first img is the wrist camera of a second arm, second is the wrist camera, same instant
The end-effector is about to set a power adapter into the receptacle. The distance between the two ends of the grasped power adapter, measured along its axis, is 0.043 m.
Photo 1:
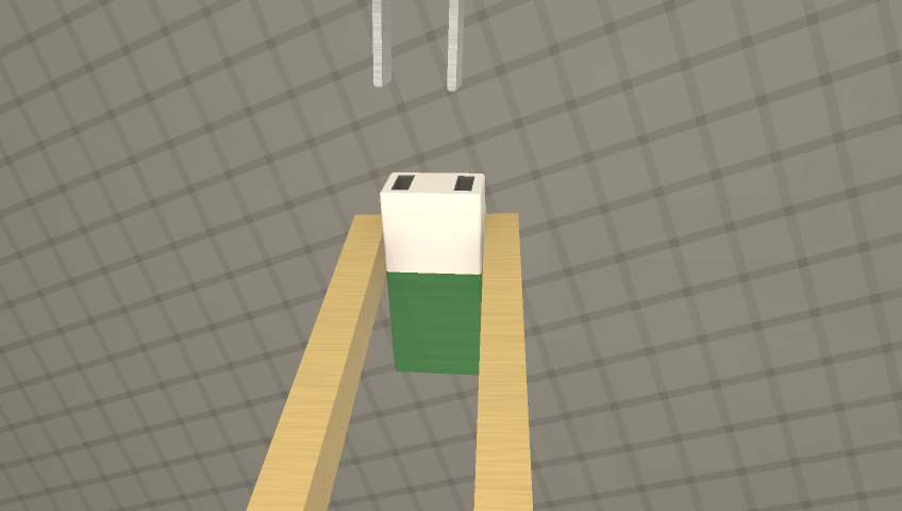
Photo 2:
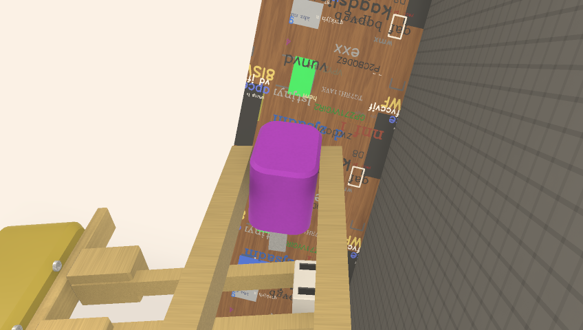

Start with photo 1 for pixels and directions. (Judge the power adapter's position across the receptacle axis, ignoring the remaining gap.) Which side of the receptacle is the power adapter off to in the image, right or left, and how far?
Left, 2.0 mm
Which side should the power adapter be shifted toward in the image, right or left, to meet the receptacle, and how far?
Right, 2.0 mm
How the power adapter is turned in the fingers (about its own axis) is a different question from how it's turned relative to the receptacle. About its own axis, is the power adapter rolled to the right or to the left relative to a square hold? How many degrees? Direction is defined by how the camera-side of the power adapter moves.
left, 2°
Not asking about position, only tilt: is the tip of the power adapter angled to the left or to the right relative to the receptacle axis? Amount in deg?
left, 4°
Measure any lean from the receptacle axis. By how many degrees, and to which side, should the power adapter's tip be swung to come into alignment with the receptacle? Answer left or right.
4 degrees, right
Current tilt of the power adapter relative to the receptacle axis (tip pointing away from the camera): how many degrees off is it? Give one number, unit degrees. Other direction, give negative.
-4
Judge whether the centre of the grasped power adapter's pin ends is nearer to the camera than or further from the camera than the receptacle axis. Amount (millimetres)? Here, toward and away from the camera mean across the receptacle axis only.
nearer, 11.8 mm
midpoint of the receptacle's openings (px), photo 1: [433, 182]
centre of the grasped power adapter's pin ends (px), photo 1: [418, 87]
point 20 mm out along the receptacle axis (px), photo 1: [429, 84]
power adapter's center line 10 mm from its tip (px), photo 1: [418, 26]
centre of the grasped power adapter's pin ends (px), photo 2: [279, 237]
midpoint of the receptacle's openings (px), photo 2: [308, 278]
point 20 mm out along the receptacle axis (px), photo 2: [310, 243]
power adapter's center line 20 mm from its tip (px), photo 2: [283, 198]
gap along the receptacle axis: 22.2 mm
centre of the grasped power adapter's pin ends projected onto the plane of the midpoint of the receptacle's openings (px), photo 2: [279, 276]
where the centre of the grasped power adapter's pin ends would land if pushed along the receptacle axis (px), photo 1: [424, 205]
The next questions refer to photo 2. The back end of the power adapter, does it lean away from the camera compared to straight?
No
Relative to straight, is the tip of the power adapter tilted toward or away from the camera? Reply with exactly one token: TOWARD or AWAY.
AWAY
